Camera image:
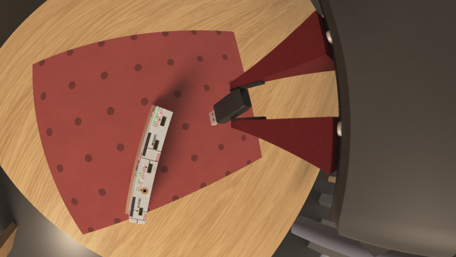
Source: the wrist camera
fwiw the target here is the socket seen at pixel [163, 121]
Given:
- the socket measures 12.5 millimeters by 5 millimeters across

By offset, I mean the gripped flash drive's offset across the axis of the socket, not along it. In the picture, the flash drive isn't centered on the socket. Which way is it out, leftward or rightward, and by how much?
Rightward, 27.0 mm
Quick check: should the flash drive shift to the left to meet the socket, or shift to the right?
It should shift to the left.
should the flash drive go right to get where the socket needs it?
no
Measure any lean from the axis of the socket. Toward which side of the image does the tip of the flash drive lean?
Left
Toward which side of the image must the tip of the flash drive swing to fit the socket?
Right
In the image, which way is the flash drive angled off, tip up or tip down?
Tip down
